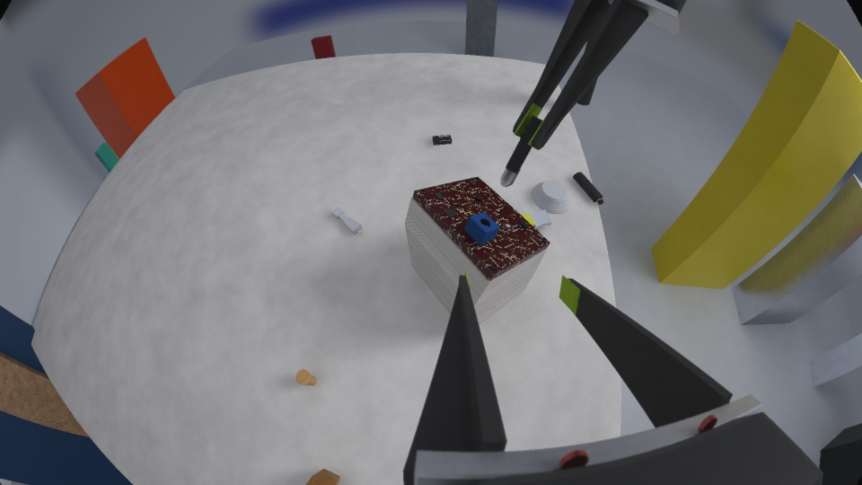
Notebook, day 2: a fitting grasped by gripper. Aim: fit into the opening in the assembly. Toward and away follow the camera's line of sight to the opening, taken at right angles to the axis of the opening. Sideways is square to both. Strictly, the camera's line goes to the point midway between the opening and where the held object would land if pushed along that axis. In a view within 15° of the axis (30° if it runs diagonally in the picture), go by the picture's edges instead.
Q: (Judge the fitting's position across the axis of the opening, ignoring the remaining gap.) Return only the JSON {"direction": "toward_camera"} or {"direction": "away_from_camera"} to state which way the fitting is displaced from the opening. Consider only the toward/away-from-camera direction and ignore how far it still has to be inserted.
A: {"direction": "toward_camera"}
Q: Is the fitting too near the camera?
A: Yes
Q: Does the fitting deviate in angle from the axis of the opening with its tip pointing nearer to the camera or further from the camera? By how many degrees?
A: nearer, 8°
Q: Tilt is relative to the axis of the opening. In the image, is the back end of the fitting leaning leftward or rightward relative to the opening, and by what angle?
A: Rightward, 3°
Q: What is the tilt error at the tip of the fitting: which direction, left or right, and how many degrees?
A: Left, 3°
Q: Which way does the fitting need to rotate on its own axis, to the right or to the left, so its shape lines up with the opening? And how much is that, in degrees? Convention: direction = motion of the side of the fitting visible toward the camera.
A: Can't tell exactly from this view: somewhere between 56° left and 21° left. I'd look again from closer, or from another side.
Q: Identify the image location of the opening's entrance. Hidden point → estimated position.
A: (485, 222)
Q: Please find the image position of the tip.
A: (503, 185)
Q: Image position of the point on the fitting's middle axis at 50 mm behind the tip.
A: (537, 122)
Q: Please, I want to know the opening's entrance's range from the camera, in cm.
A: 24.8 cm
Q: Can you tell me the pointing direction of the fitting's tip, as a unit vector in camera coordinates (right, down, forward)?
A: [-0.34, 0.72, 0.61]
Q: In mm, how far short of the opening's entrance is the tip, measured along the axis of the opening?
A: 45.2 mm
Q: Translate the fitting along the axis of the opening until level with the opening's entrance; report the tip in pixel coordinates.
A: (480, 231)
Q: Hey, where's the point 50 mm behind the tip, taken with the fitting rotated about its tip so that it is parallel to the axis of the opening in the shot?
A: (532, 121)
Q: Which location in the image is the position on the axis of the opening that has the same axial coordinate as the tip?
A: (506, 177)
